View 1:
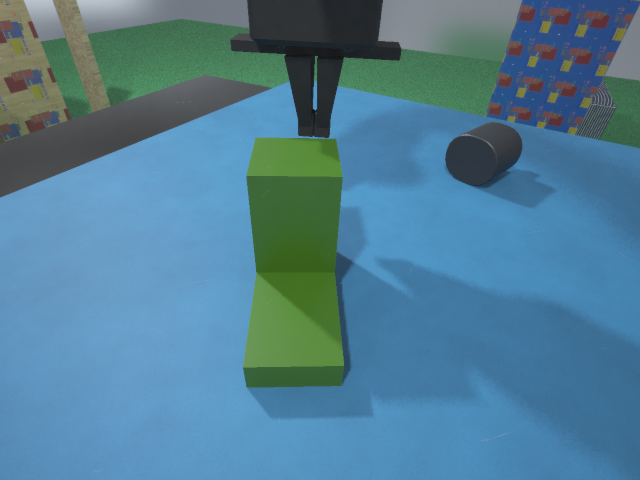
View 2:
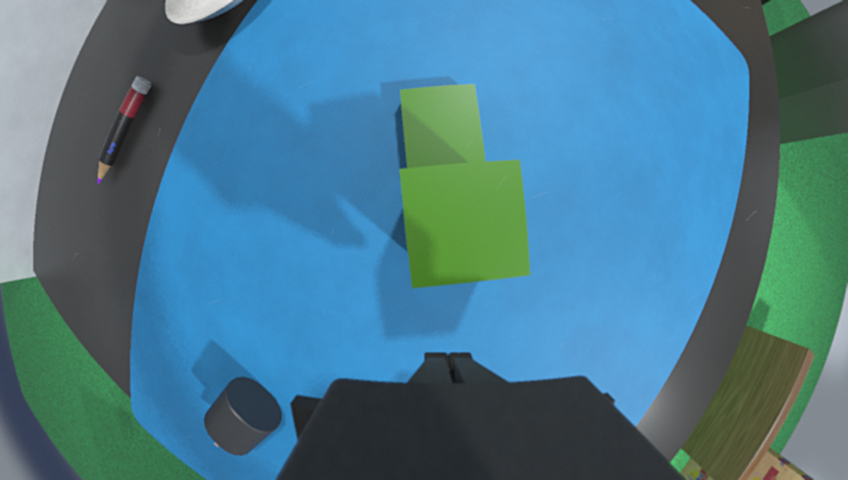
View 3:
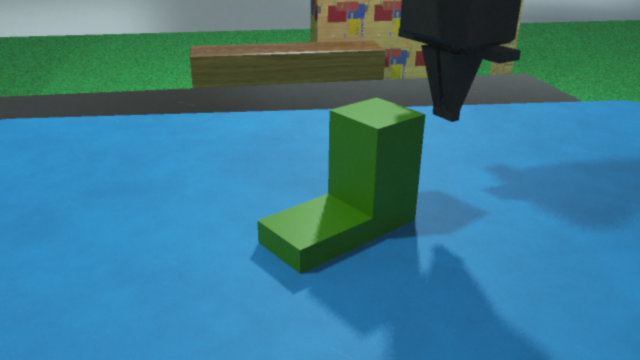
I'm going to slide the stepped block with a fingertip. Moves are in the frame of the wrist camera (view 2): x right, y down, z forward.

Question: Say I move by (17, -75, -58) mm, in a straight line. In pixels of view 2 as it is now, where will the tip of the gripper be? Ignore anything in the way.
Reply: (542, 124)

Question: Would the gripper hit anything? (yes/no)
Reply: no

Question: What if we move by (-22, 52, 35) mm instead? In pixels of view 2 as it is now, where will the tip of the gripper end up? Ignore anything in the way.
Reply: (403, 417)

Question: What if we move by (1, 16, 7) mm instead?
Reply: (447, 385)

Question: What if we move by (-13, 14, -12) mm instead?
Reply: (414, 402)

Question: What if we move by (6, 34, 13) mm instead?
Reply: (456, 411)

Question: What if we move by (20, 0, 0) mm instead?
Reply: (494, 357)

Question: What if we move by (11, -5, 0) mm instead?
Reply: (474, 347)

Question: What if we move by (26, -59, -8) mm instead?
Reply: (519, 213)

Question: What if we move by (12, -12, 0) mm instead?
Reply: (477, 332)
